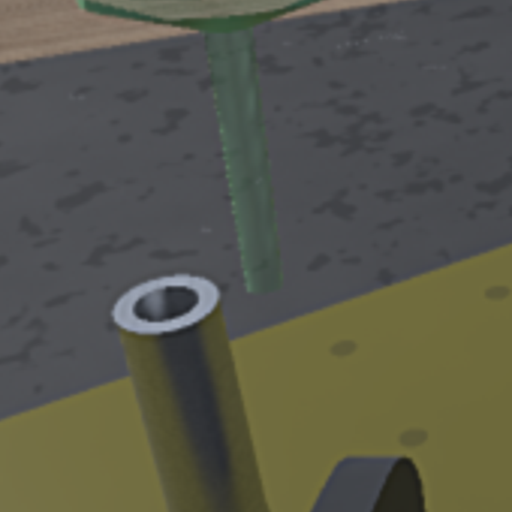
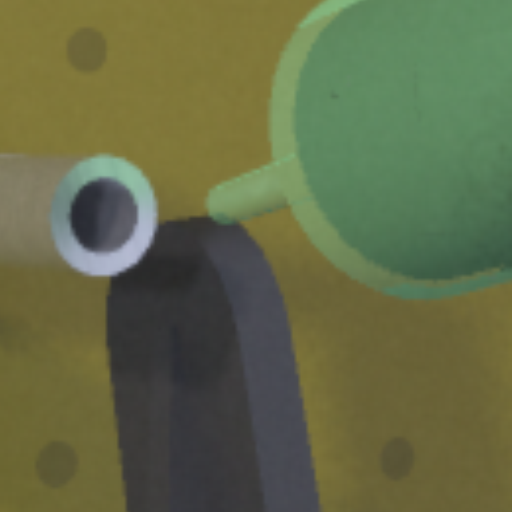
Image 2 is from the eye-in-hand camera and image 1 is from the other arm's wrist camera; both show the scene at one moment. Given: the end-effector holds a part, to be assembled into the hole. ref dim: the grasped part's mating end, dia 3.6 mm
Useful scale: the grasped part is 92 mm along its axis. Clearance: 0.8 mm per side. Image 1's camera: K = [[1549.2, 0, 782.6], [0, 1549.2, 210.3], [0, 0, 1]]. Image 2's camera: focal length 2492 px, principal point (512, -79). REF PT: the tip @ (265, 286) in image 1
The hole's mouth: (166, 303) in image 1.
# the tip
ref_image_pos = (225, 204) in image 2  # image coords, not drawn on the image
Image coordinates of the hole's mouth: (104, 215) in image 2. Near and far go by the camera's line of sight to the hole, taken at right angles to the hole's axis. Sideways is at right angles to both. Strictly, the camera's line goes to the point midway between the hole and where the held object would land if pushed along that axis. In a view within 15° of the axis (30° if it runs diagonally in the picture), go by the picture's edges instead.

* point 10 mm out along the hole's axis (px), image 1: (139, 198)
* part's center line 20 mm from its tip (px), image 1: (230, 46)
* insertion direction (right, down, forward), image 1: [0.00, 0.85, 0.52]
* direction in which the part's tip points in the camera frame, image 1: [0.02, 0.94, 0.34]
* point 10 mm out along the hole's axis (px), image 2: (177, 219)
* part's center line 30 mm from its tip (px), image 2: (460, 119)
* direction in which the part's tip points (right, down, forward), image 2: [-0.57, 0.26, 0.78]
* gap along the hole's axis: 2 mm
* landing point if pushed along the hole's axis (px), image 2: (211, 203)
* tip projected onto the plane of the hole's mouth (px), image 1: (269, 305)
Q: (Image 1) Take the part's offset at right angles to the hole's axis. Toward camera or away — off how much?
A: 4 mm toward the camera.
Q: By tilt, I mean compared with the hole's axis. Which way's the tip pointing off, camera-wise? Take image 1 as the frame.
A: Toward the camera.
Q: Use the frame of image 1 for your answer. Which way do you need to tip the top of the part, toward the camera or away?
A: toward
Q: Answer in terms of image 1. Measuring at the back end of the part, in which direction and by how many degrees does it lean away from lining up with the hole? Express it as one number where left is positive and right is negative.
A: -4°
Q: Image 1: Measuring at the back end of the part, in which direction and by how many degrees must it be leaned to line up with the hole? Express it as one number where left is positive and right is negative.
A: +4°
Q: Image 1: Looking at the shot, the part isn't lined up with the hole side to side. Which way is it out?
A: Right
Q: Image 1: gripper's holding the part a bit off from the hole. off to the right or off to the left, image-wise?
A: to the right
